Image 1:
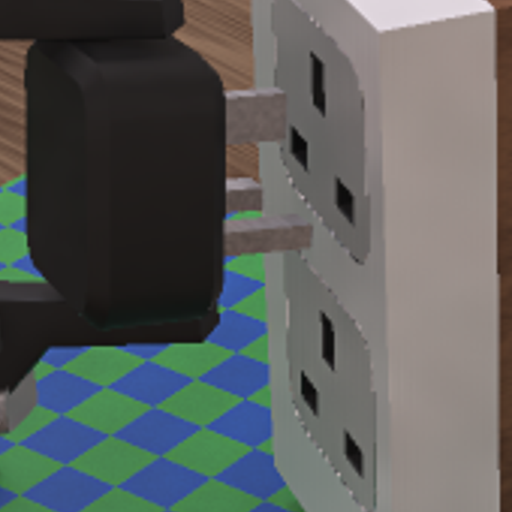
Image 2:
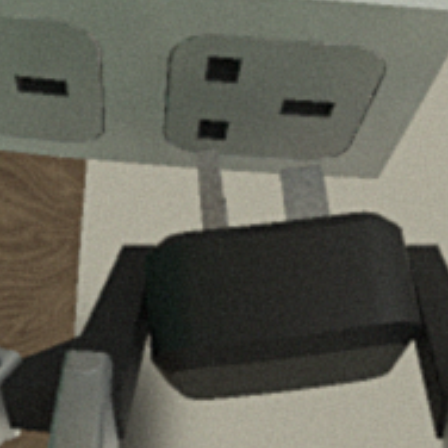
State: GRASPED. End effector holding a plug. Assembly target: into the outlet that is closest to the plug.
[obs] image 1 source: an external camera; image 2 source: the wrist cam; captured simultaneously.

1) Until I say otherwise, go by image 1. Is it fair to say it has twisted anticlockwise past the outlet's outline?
Yes
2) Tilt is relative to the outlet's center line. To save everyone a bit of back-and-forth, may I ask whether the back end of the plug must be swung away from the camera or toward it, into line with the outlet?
Away
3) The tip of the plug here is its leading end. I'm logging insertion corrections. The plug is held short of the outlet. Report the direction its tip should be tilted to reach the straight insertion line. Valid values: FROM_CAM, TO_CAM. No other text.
TO_CAM
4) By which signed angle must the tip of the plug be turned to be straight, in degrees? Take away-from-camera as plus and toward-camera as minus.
-4°
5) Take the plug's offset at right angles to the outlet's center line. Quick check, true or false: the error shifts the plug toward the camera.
True
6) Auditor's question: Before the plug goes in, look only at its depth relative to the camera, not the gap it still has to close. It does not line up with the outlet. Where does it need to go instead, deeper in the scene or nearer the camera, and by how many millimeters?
Deeper in the scene, 8.2 mm
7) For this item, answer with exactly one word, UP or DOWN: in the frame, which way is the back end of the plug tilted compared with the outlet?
UP
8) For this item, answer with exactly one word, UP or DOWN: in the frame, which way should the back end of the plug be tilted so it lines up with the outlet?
DOWN
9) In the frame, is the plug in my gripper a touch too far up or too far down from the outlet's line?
down
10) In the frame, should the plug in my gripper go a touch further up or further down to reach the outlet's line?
up
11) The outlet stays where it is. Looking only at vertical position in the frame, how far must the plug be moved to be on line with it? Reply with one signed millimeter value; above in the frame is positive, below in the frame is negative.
+4.1 mm
